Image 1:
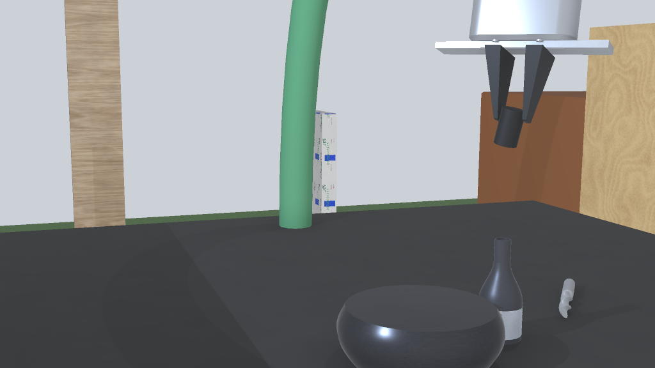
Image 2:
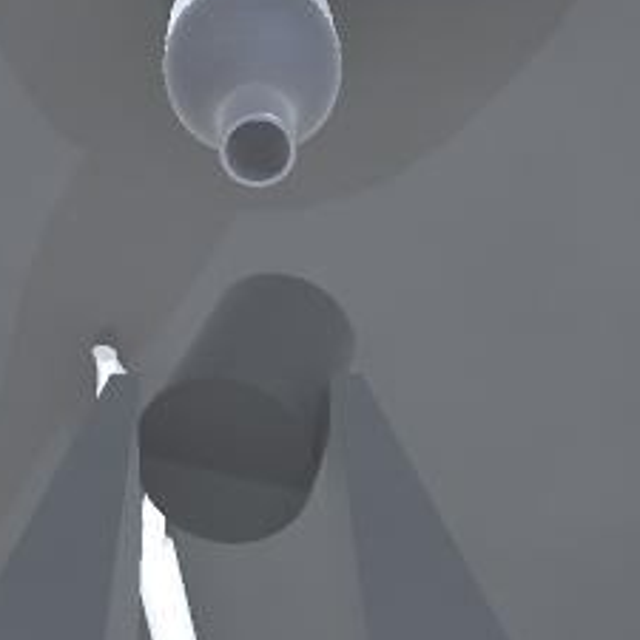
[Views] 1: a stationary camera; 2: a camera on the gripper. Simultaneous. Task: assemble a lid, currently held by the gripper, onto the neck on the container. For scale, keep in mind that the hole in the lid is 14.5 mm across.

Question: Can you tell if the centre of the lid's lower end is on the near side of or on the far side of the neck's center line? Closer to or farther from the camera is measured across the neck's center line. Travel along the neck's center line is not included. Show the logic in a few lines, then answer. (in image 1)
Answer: Image 1: leading end at [505, 144], neck at [502, 239]
Image 2: leading end at [278, 345], neck at [257, 150]
Let g be the gap along the axis, d the offset away from image 1's camera, and s the offset to the right in image 1
s ≈ -1.4 mm
In image 1 it looks 73.2 mm out along the axis: 0.98 g + 0.21 d = 73.2
In image 2 it looks 22.6 mm out along the axis: 0.32 g + 0.92 d + 0.22 s = 22.6
Solving: g = 74.9 mm, d = -1.2 mm
=> Near side

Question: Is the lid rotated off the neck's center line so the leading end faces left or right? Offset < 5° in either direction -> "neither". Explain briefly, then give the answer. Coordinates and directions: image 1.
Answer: Leading end at [505, 144]
20 mm back along its center line: [511, 119]
If it were straight, that would be at [506, 118]
The difference has a component of 5.4 px right
At about 1.33 px/mm, that's 5.4 / 1.33 = 4.1 mm
Its rear end leans asin(4.1 / 20) = 12° that way, so its leading end points left
=> Left

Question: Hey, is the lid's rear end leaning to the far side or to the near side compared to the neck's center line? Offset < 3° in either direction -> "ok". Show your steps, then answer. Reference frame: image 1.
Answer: If it were straight, the lid would be seen about 85° from end-on
It's seen about 79° from end-on
Its rear end leans 85 - 79 = 6° to the near side, so its leading end points to the far side
=> Near side

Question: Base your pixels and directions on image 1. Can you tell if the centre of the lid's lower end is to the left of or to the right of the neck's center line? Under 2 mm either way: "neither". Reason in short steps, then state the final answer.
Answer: Leading end at [505, 144], neck at [502, 239]
Gap along the axis ≈ 75.3 mm
Pushed straight on, it lands at [501, 239]
Its miss has a component of 1.8 px left
Scale that way ≈ 1.3 px/mm
Offset = 1.8 / 1.3 = 1.4 mm
=> neither
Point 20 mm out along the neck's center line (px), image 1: [504, 214]
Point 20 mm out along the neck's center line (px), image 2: [260, 193]
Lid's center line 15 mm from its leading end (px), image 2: [251, 402]
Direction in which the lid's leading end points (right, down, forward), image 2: [0.22, -0.33, 0.92]
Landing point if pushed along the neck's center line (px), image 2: [263, 140]

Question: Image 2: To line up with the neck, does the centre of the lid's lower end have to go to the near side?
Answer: No
